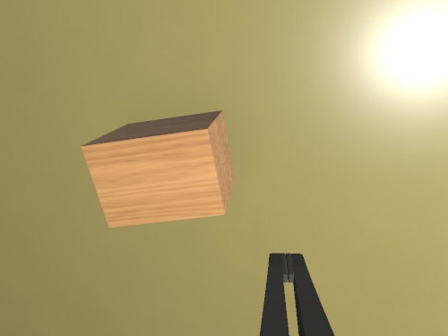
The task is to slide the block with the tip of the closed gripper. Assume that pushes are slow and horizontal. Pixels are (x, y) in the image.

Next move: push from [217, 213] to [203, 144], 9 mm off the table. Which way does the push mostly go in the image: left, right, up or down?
up

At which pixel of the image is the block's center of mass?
[170, 163]

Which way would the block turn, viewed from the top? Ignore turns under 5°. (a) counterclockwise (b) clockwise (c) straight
a
